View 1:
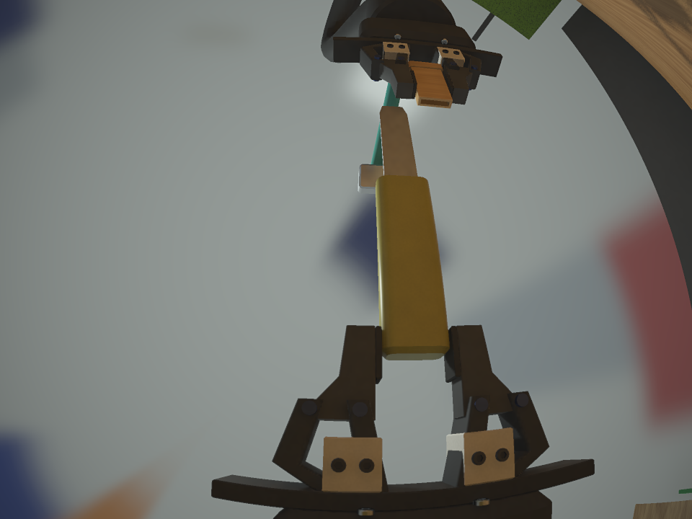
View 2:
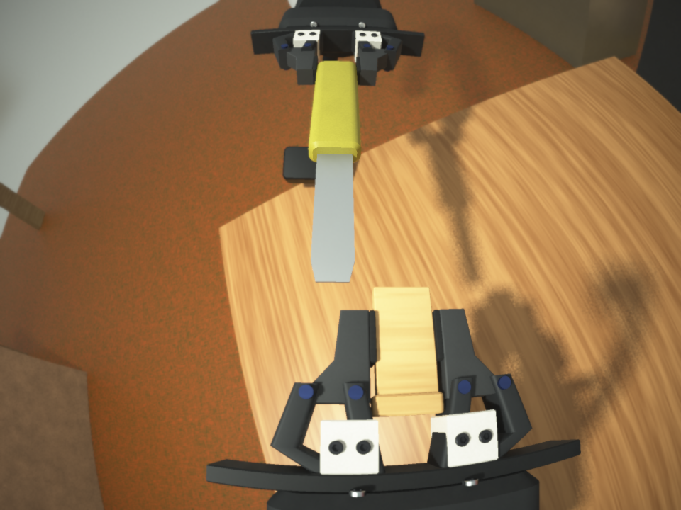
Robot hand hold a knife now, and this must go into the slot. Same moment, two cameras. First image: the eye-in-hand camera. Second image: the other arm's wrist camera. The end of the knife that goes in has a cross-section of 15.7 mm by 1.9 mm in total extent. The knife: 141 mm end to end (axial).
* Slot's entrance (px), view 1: [435, 102]
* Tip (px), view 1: [392, 107]
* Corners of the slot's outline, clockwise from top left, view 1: [421, 99], [449, 102], [448, 106], [420, 103]
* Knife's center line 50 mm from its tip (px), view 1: [399, 165]
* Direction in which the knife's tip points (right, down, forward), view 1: [0.02, -0.86, 0.50]
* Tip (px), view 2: [332, 282]
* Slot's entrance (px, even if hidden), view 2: [400, 289]
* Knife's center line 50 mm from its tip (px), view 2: [334, 174]
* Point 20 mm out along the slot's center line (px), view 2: [396, 242]
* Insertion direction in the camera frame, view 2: [0.00, 0.88, -0.48]
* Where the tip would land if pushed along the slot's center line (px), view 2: [332, 284]
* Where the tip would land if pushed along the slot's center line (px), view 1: [392, 106]
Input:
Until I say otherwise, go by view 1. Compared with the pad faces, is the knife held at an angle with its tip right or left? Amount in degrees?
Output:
0°
